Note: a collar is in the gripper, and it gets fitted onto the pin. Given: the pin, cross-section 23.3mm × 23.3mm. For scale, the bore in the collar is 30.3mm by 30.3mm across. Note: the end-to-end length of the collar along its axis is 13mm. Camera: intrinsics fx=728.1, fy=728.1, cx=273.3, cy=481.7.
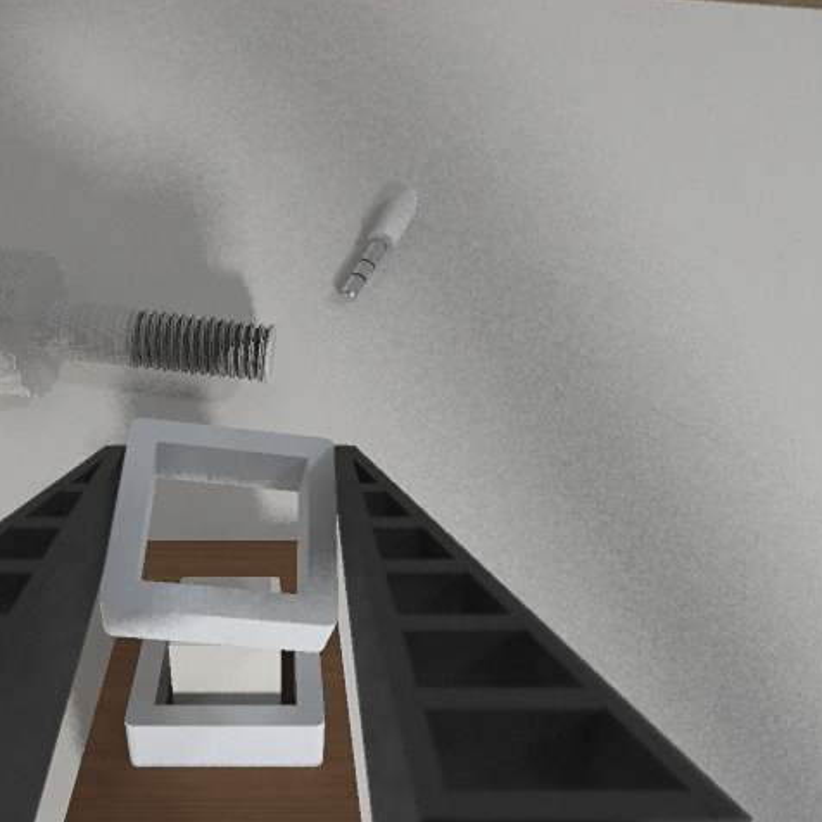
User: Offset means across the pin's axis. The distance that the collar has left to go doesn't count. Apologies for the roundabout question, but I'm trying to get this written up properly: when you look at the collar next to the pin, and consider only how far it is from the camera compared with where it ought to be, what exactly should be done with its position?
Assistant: Move it farther from the camera
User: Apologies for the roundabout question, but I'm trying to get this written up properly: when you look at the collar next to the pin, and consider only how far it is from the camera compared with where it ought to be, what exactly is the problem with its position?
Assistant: It's too close to the camera
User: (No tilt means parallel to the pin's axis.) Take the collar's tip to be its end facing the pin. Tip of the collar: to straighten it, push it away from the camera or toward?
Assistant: Toward
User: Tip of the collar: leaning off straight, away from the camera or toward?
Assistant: Away
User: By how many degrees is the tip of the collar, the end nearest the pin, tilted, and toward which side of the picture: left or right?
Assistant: 6° to the left
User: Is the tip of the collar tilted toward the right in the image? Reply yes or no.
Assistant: no
